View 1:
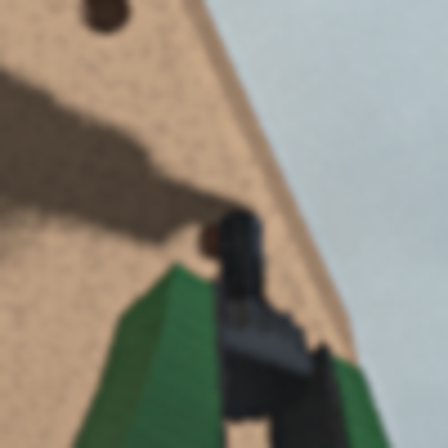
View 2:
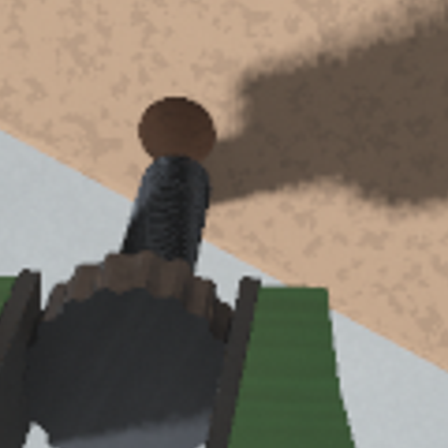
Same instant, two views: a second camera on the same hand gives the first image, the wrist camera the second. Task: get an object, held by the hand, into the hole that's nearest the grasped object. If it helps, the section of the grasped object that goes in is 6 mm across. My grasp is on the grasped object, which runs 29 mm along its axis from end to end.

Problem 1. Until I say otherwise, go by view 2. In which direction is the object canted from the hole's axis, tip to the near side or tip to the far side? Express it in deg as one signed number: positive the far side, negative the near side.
1.4

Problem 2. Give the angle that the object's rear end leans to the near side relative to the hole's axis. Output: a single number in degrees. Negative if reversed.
1.4

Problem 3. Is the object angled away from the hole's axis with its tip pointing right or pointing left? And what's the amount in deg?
1.4° left

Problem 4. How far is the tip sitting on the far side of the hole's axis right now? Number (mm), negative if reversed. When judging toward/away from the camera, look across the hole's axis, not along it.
4.1

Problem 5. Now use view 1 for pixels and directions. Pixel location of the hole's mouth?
(219, 243)

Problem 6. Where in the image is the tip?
(240, 225)

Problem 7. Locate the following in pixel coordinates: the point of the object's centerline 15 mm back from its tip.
(241, 297)

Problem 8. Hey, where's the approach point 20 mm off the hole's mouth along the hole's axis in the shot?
(223, 342)

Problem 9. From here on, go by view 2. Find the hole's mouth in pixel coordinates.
(177, 132)

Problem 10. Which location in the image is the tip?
(176, 185)

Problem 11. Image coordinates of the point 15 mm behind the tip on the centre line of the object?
(153, 276)

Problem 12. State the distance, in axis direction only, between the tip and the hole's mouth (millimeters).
1.0

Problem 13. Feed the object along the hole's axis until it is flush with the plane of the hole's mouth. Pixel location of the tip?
(177, 180)

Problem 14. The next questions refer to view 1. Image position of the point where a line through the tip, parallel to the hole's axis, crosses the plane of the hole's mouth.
(240, 221)

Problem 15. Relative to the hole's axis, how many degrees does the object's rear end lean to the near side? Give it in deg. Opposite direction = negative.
0.5

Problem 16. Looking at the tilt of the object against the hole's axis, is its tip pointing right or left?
Right
